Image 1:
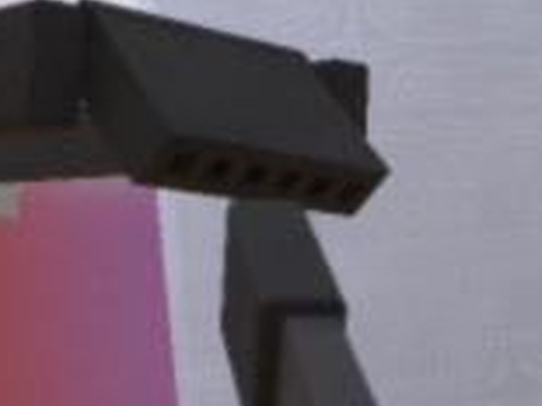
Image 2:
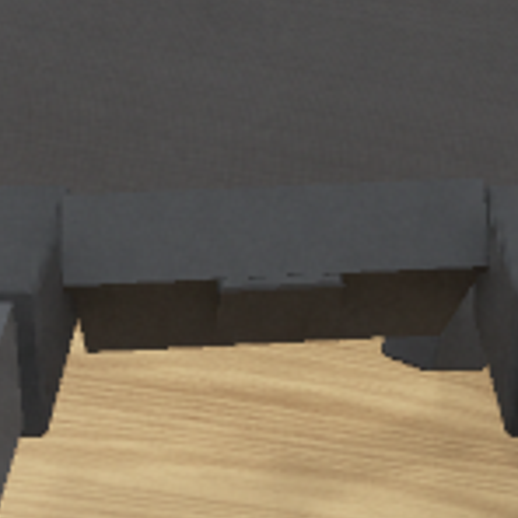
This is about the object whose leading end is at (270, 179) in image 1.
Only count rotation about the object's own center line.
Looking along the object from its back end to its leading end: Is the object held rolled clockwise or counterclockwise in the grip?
Counterclockwise
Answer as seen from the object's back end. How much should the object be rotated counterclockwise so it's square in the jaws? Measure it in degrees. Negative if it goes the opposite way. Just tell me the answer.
-4
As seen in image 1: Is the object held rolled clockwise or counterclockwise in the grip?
Clockwise
